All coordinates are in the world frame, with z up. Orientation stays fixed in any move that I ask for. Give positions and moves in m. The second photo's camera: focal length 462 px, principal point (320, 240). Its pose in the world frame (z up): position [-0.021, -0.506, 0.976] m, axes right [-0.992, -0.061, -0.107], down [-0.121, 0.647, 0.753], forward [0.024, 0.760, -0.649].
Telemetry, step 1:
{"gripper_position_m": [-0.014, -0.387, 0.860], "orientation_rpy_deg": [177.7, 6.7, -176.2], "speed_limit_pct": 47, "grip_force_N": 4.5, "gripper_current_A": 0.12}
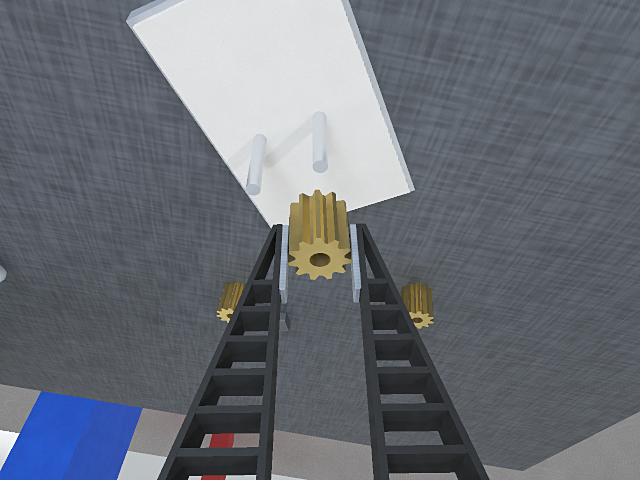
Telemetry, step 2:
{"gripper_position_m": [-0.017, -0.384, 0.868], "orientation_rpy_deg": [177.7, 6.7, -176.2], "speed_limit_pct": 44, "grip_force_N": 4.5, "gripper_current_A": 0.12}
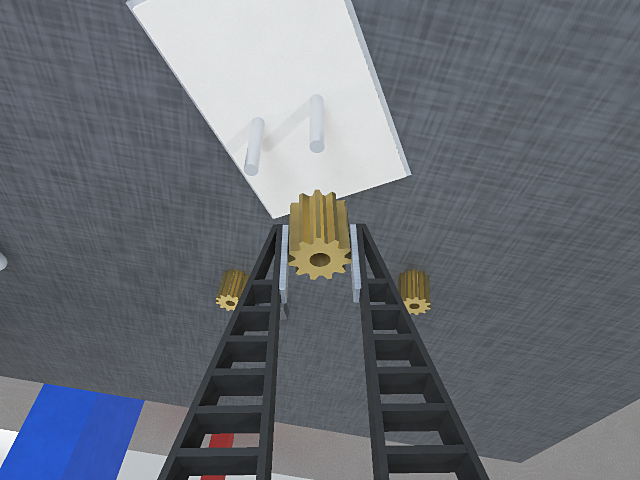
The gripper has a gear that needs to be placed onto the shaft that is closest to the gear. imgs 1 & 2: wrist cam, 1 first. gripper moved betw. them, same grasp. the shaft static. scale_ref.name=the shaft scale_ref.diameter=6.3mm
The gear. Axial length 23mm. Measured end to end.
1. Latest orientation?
[177.7, 6.7, -176.2]

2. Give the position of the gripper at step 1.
[-0.014, -0.387, 0.860]

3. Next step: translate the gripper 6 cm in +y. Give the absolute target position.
[-0.017, -0.324, 0.868]
